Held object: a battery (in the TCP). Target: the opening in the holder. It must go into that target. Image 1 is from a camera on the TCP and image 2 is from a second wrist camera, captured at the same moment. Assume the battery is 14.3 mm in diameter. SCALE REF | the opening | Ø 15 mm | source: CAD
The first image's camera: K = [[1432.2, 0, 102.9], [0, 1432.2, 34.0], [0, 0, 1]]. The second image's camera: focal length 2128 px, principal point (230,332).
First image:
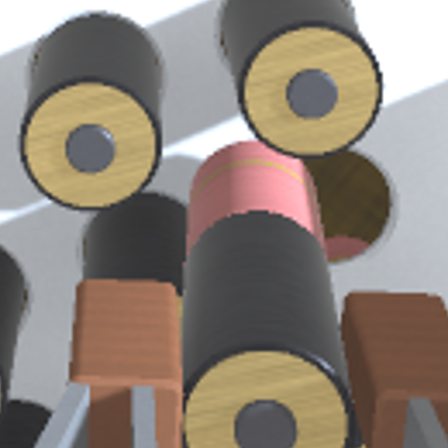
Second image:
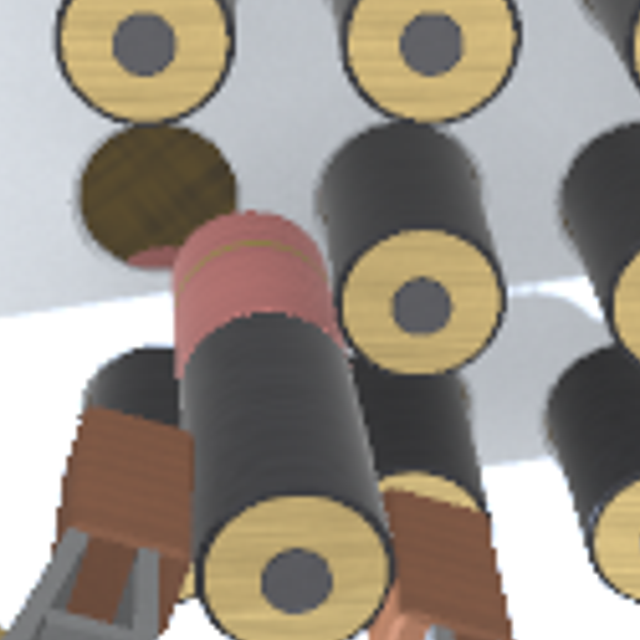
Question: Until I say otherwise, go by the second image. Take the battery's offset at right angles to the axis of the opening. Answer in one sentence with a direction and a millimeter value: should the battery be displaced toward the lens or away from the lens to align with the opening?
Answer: It should be displaced 5.4 mm toward the lens.

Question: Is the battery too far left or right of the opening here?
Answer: right

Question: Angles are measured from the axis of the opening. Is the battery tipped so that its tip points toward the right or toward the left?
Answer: Its tip points toward the left.

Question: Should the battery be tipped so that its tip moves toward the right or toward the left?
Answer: Its tip should move toward the right.
